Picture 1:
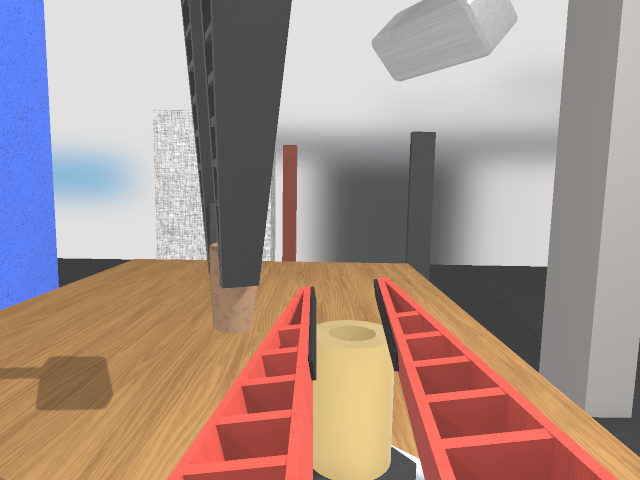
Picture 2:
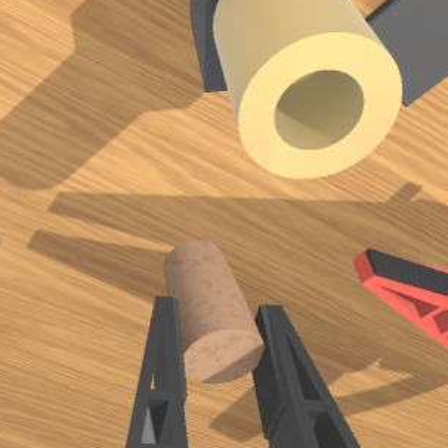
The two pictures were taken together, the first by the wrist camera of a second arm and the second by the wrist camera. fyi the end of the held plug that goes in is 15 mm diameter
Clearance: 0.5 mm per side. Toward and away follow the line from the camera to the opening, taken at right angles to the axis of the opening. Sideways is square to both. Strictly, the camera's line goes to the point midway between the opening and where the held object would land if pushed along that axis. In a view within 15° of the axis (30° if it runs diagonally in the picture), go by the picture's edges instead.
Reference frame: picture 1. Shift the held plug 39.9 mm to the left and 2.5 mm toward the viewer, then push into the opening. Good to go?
No. That move goes the wrong way. Swing the held plug's rear end 2° to the left and 7° away from the viewer, pivoting on its leading end. Move the held plug 39.9 mm to the right and 2.5 mm toward the viewer. Then guide it straight in.
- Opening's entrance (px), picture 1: (352, 332)
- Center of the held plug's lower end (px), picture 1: (233, 324)
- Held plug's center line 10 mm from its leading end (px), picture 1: (233, 296)
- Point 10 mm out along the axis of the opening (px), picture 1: (353, 303)
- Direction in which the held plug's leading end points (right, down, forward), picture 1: [-0.07, 0.97, 0.24]
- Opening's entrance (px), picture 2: (318, 111)
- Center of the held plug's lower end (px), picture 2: (192, 263)
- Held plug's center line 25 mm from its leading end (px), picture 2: (220, 349)
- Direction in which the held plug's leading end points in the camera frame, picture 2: [-0.11, -0.70, 0.71]
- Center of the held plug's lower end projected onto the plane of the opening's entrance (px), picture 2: (192, 257)
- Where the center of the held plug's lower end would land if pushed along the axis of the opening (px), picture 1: (233, 330)
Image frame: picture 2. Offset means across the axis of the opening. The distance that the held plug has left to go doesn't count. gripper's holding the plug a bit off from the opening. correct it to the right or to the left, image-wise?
to the right
